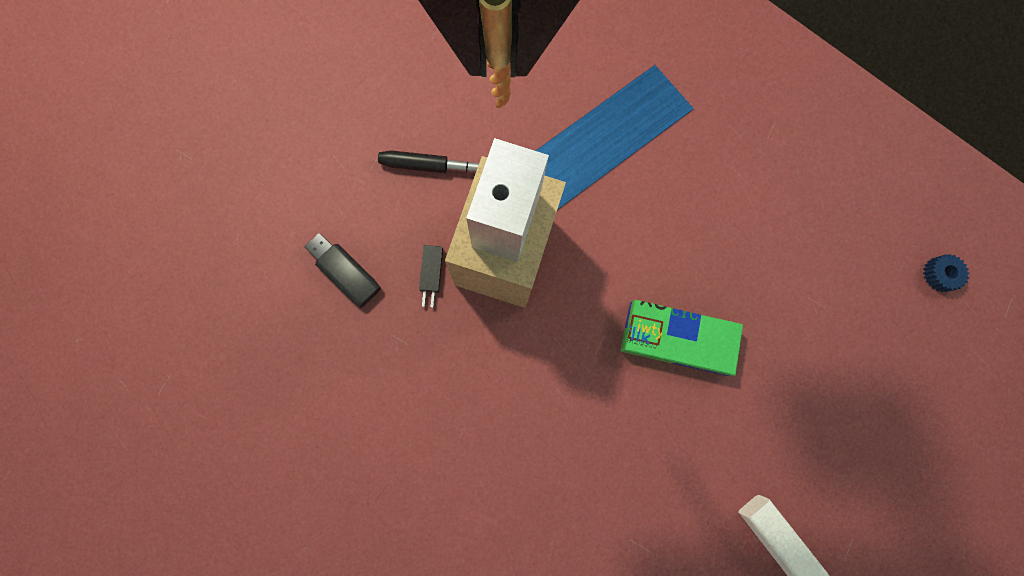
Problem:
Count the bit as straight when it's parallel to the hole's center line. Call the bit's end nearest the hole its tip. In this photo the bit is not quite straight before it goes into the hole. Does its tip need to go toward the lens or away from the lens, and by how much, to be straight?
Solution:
Toward the lens, 17°

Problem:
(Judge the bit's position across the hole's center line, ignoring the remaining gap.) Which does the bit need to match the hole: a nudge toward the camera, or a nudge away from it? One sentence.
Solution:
It needs a nudge toward the camera.

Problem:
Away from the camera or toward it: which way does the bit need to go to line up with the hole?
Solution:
toward

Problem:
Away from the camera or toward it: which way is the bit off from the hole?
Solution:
away
